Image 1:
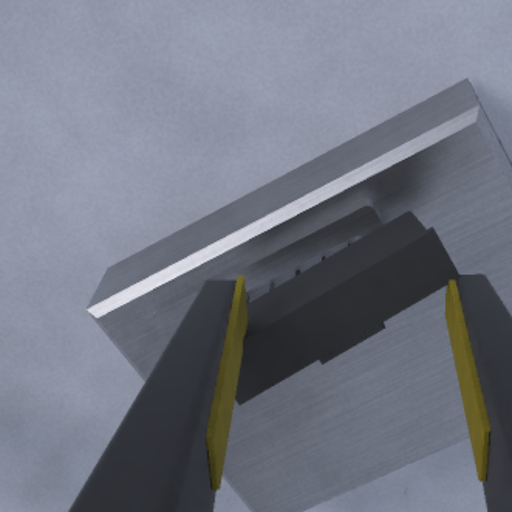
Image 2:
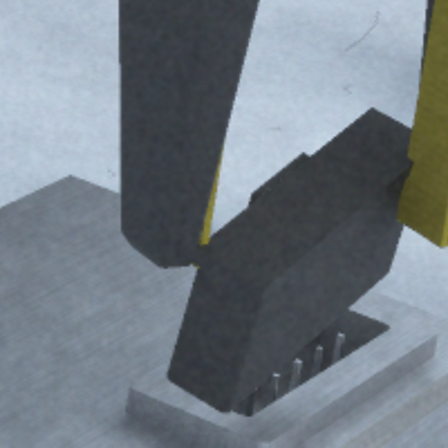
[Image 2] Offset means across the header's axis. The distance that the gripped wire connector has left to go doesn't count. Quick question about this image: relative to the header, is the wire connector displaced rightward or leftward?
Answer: It's displaced leftward.
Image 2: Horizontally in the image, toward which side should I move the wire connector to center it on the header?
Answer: The right.
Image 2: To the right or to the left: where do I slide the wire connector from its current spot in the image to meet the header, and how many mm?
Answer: To the right, 1.8 mm
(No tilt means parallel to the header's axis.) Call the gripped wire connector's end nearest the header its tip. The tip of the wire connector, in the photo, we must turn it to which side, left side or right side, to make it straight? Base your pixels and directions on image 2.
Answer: right
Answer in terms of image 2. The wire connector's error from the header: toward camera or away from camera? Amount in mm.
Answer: Toward camera, 12.4 mm.
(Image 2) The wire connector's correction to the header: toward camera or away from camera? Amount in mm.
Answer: Away from camera, 12.4 mm.
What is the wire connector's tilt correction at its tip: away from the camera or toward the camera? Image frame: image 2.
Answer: The tip needs 15° toward the camera.
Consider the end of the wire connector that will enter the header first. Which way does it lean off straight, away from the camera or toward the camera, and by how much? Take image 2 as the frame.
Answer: Away from the camera, 15°
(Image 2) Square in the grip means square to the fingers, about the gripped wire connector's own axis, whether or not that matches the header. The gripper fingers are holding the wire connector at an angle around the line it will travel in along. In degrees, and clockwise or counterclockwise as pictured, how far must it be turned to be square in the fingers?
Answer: 29 degrees, clockwise
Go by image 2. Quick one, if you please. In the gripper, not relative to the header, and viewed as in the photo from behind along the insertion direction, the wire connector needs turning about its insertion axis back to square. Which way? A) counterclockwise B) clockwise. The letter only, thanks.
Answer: B
